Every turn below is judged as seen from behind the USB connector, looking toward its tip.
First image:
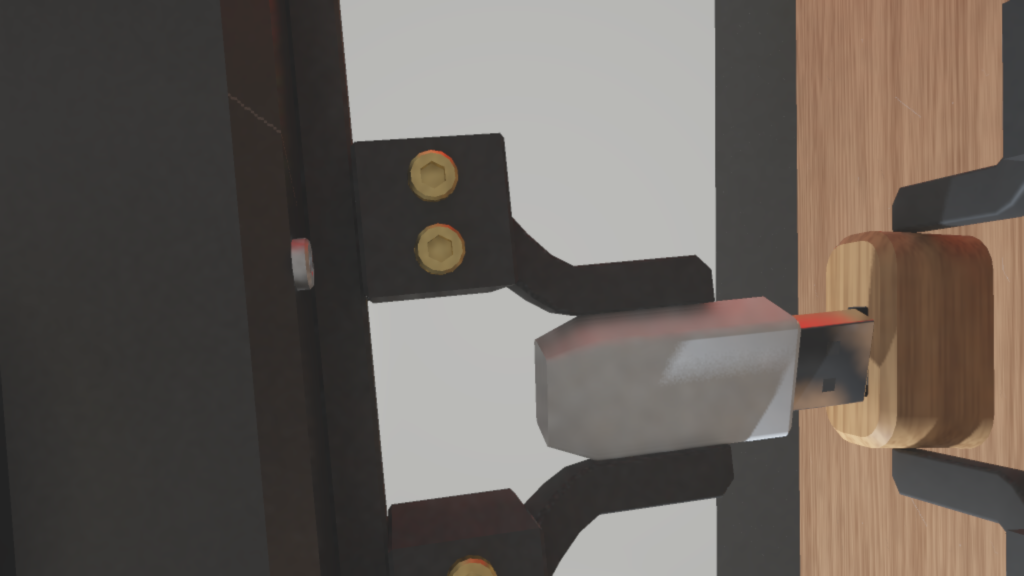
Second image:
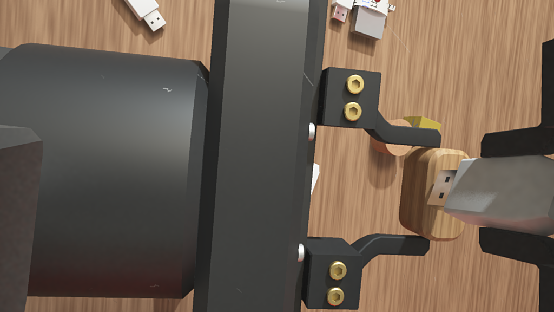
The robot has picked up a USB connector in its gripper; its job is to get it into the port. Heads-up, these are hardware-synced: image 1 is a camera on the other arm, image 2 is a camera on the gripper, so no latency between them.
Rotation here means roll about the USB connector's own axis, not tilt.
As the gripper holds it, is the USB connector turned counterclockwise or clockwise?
clockwise

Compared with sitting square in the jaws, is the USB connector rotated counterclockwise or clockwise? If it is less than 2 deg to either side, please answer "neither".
clockwise
